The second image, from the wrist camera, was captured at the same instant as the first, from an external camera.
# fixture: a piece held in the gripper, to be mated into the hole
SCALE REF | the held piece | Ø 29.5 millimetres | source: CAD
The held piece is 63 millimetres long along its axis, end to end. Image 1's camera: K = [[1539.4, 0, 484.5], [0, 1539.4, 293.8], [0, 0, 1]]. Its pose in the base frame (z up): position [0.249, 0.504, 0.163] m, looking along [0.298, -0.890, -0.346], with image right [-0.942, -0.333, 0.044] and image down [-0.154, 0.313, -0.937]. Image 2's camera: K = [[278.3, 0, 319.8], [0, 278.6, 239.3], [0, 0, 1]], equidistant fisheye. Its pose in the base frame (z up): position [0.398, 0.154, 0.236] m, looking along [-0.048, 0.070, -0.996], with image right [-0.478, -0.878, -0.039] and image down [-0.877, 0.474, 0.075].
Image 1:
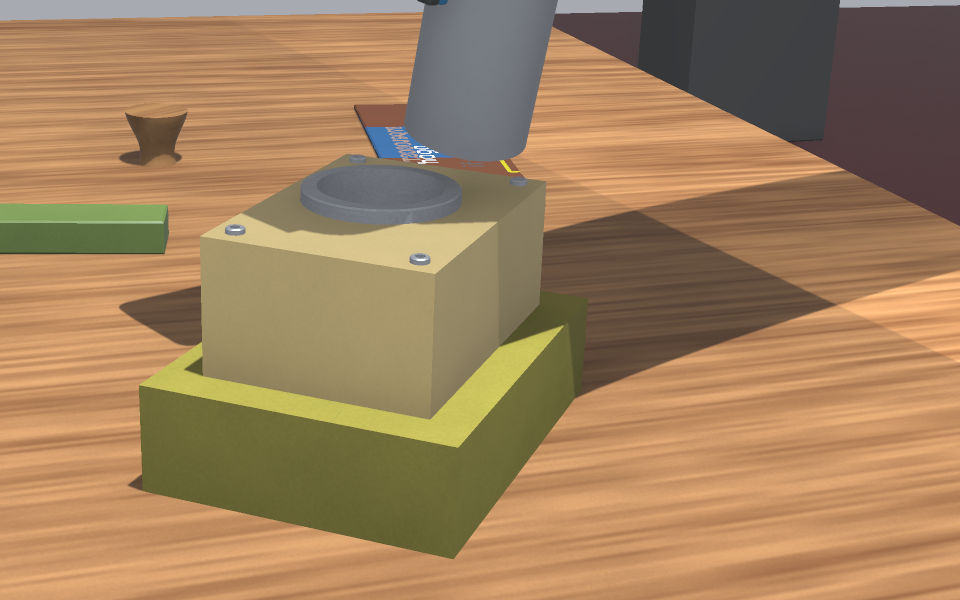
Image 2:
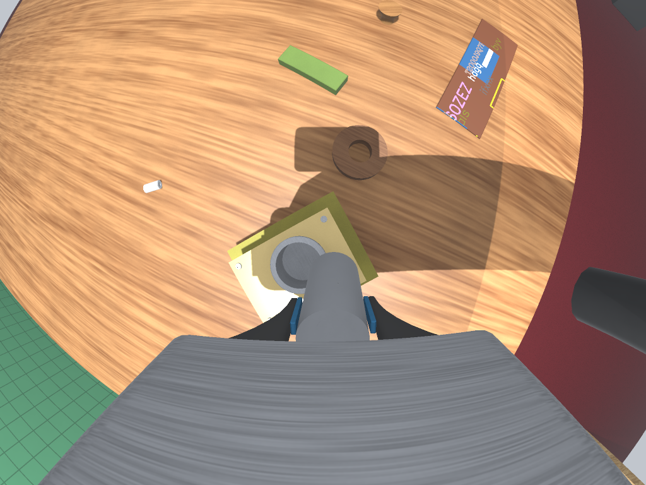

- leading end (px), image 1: (465, 132)
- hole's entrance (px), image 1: (381, 186)
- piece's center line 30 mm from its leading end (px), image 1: (488, 14)
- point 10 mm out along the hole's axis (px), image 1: (382, 144)
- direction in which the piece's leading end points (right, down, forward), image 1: [-0.18, 0.85, 0.50]
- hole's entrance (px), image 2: (298, 265)
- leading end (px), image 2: (333, 275)
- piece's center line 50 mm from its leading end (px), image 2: (332, 322)
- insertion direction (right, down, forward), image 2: [0.04, -0.08, 1.00]
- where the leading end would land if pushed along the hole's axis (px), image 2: (333, 271)
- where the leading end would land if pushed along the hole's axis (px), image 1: (463, 175)
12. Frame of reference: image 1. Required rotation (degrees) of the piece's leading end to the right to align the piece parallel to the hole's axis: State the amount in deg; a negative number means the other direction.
+8
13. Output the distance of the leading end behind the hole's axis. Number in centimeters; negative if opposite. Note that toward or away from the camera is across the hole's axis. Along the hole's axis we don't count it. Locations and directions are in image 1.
+1.15
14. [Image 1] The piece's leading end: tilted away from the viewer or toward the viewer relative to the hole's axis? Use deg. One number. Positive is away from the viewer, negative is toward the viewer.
+11
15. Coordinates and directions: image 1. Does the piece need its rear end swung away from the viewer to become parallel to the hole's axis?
yes
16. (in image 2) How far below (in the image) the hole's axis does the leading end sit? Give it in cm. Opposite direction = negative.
+0.37
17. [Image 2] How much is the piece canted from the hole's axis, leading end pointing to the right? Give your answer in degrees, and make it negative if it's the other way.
+1
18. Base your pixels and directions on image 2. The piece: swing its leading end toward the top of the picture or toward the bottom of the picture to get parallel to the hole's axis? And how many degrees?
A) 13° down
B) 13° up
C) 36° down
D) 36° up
A
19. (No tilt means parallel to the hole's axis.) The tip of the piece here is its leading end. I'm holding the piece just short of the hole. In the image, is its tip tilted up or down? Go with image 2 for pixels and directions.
Up
